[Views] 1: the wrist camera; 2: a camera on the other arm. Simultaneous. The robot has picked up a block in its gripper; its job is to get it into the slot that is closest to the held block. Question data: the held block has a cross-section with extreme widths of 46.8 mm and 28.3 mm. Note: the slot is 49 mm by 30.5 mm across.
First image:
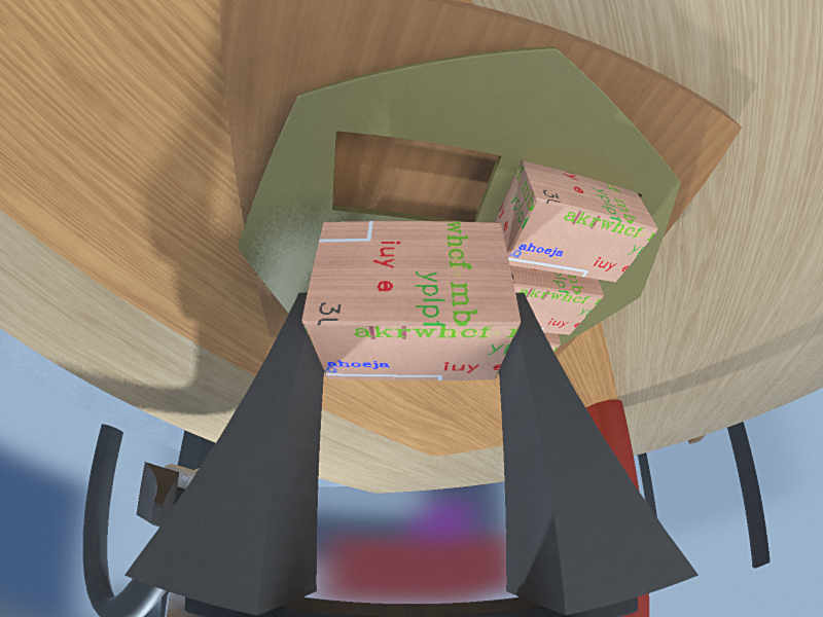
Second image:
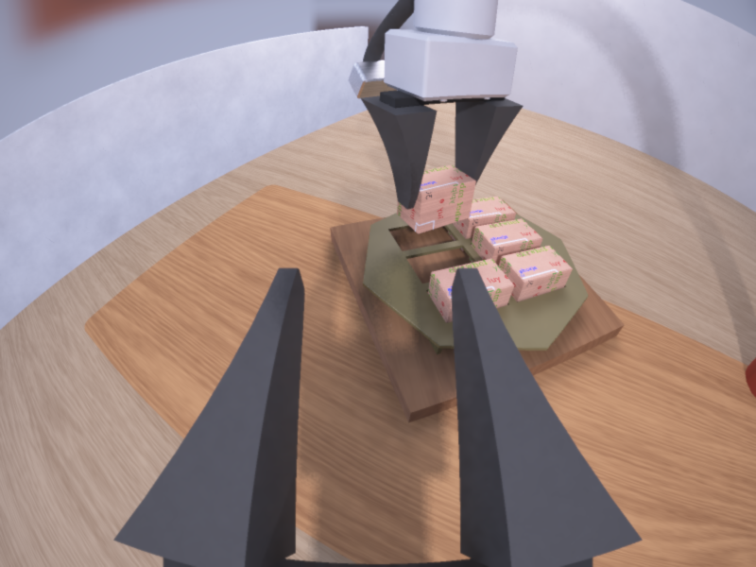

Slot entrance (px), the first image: (412, 182)
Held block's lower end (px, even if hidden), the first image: (412, 256)
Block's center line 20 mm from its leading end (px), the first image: (411, 313)
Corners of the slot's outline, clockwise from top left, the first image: (336, 130), (501, 156), (473, 227), (332, 210)
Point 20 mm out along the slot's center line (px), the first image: (412, 224)
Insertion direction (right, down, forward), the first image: [0.00, -0.82, 0.58]
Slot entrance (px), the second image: (423, 234)
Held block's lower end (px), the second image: (433, 216)
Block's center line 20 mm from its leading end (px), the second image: (436, 193)
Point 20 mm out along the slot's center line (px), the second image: (425, 213)
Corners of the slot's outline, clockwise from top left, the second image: (387, 229), (441, 219), (458, 240), (402, 251)
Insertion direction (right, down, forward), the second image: [-0.02, 0.72, 0.69]
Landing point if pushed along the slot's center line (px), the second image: (430, 240)
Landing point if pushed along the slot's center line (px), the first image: (411, 206)

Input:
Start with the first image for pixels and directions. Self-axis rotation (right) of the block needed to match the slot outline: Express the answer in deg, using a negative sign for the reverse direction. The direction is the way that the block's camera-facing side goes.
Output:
+10

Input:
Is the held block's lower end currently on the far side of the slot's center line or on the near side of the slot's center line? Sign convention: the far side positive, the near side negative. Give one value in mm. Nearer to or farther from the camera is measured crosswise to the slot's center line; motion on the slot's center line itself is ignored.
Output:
+9.7

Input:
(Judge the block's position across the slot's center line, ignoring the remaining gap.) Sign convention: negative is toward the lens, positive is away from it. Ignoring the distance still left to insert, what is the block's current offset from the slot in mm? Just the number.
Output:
9.7

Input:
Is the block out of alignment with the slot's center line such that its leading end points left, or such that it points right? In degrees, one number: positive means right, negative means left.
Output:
0

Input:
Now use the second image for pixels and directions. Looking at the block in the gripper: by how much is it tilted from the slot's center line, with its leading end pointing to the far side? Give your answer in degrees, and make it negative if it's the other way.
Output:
0

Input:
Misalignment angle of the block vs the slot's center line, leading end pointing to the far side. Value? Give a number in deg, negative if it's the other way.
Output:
0
